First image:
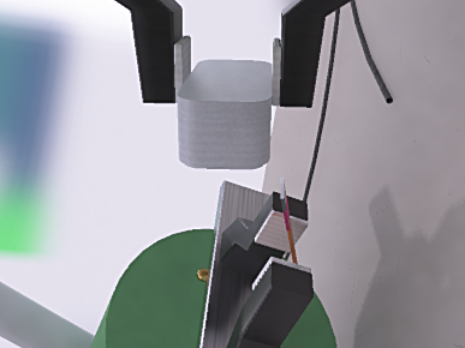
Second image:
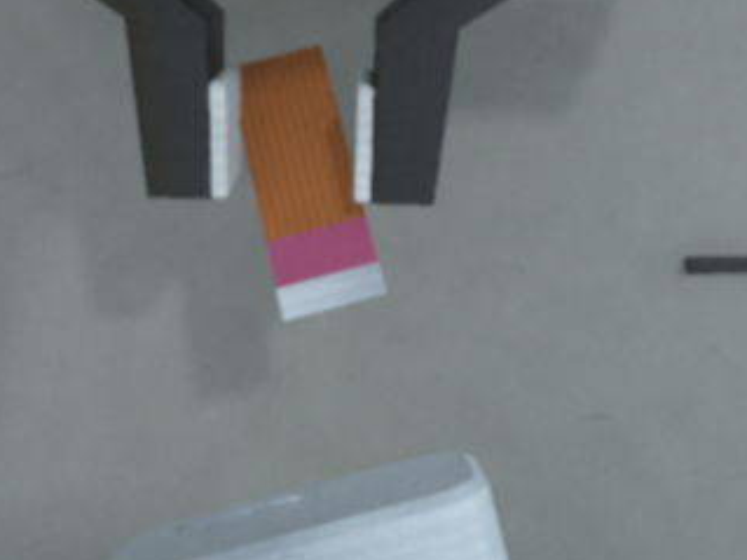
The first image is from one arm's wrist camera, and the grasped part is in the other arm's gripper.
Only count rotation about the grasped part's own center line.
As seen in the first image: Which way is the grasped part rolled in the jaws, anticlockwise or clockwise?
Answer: anticlockwise
